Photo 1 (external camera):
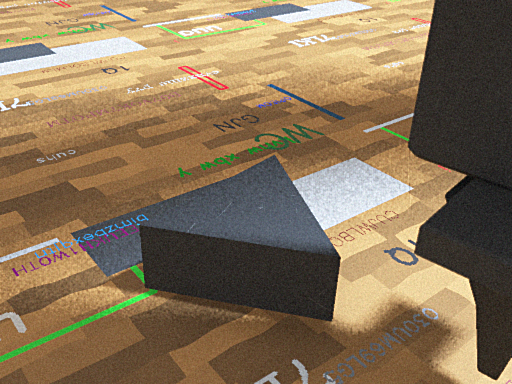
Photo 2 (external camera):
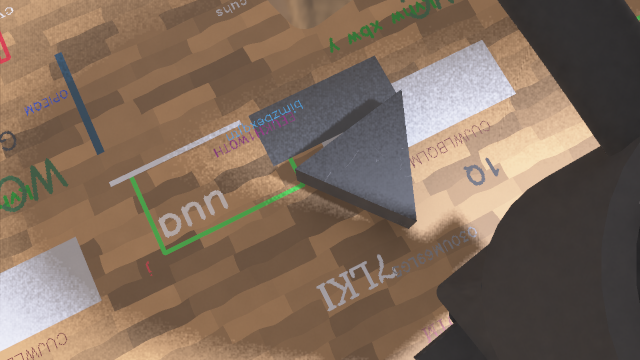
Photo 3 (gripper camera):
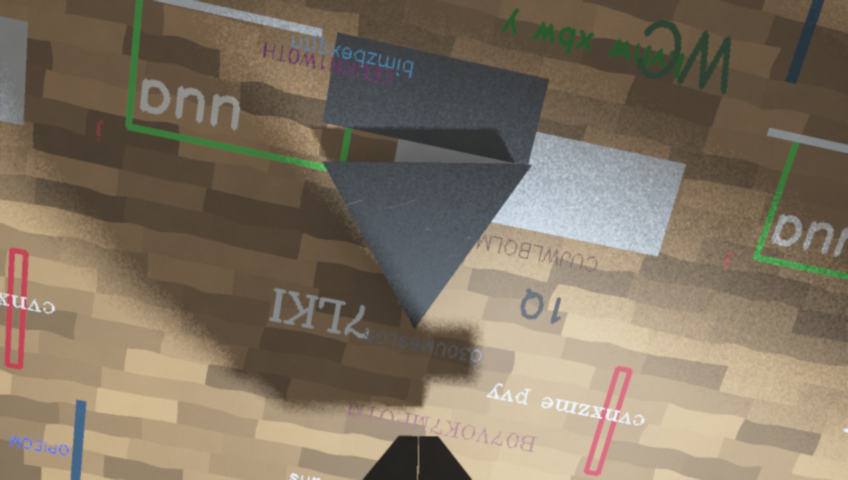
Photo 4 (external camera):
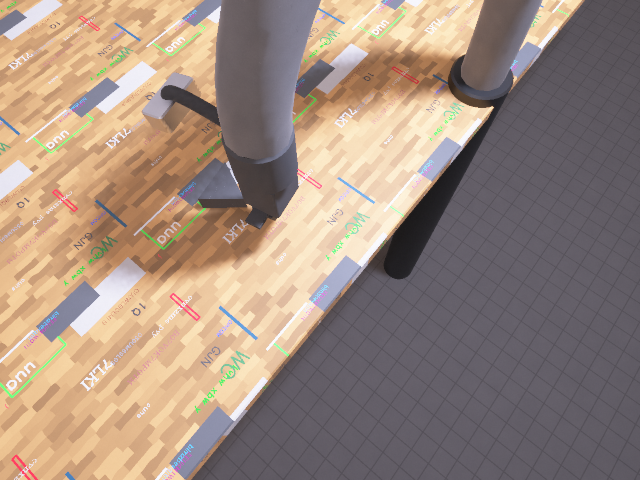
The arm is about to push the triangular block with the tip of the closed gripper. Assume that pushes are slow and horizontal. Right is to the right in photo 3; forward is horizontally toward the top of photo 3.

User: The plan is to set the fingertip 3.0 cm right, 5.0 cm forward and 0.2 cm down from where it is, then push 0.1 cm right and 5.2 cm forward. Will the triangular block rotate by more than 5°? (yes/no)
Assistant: yes
